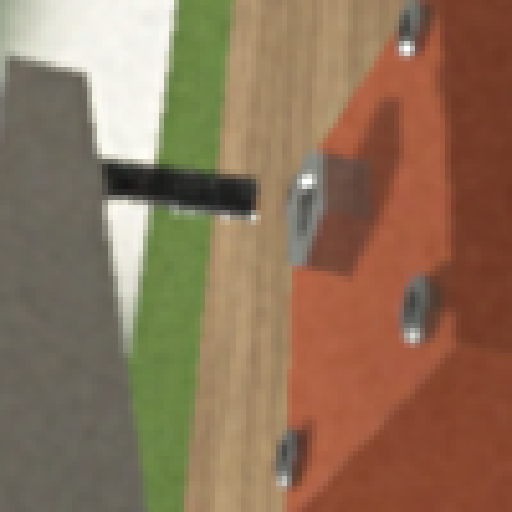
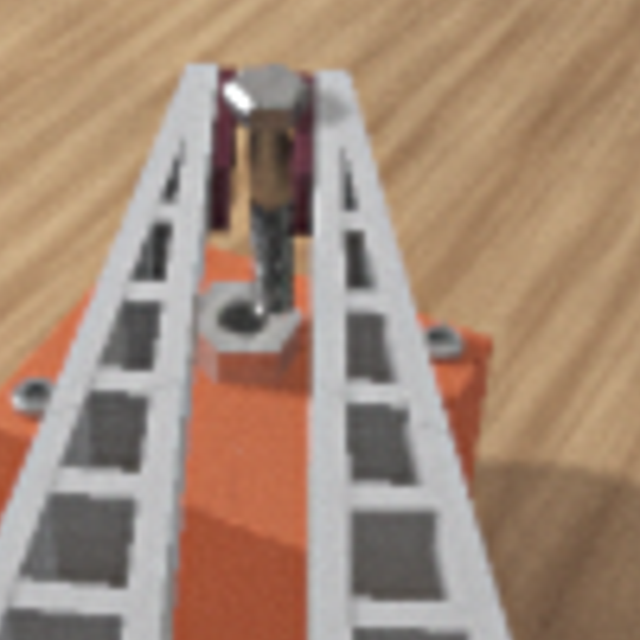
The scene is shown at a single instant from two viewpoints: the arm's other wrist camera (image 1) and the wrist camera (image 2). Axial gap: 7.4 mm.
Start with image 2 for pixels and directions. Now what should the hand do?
Tilt the gripped part's rear end 3.4° to the right, pivoting on its leading end. Shift the gripped part 3.6 mm to the left and 5.8 mm further from the camera. Then push it straight in.
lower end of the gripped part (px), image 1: (254, 199)
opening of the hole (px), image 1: (304, 207)
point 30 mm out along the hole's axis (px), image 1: (43, 151)
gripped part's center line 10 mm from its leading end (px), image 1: (163, 186)
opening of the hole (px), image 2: (244, 315)
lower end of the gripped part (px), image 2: (275, 303)
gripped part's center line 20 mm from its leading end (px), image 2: (270, 173)
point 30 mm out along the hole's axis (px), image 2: (250, 119)
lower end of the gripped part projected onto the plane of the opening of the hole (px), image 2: (273, 348)
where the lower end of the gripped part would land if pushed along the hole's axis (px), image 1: (320, 213)
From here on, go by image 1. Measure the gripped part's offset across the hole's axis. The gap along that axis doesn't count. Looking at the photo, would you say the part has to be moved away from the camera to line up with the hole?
Yes
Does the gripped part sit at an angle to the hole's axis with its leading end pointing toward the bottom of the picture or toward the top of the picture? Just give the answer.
up
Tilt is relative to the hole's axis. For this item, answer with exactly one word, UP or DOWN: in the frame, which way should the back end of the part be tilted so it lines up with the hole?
UP
